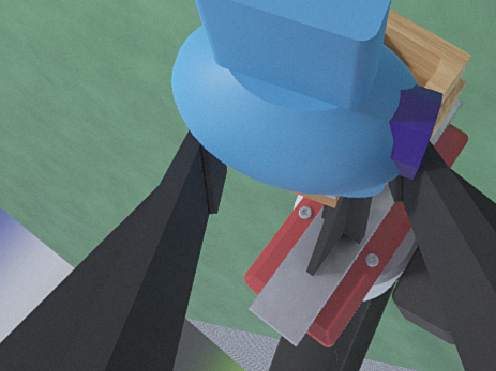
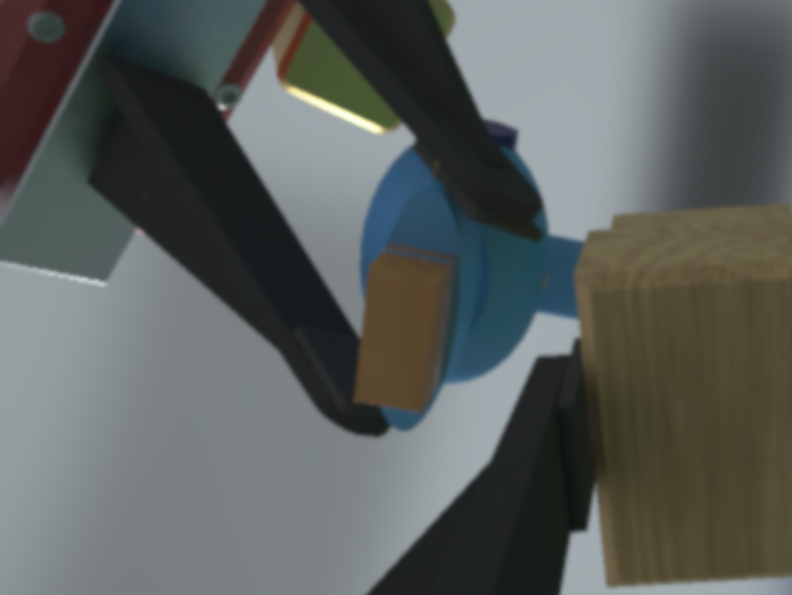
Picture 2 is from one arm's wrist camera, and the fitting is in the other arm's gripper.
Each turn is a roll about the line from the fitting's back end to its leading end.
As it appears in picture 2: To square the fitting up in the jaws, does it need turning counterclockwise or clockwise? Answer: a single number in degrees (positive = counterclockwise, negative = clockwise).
-25
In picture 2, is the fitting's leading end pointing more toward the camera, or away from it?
toward
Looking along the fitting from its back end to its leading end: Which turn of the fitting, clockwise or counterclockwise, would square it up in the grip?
counterclockwise
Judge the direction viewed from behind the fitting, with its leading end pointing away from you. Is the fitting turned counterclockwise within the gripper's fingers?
no
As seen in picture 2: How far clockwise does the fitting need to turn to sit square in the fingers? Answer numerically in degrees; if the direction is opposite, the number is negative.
25
